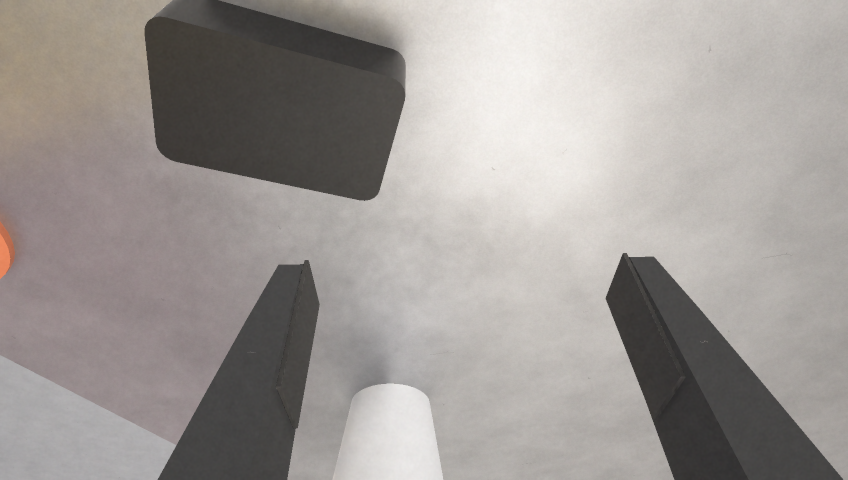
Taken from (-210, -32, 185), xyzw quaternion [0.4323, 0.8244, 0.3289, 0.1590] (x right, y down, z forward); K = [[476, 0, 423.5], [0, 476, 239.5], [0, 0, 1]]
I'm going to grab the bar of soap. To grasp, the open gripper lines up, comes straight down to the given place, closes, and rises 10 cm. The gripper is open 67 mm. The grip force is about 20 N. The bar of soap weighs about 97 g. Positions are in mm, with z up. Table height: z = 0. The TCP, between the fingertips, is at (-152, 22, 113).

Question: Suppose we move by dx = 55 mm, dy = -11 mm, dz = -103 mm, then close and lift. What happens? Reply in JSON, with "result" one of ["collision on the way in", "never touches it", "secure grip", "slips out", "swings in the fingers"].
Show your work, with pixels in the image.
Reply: Open fingertips: (269, 167) and (423, 164)
Their height above the table: 10 mm
Way in: a finger hits the bar of soap at (258, 178).
Answer: {"result": "collision on the way in"}

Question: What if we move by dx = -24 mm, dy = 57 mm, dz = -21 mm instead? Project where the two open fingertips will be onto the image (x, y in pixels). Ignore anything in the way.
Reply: (553, 255) and (793, 250)

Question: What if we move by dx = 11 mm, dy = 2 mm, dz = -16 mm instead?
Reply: (312, 263) and (566, 257)
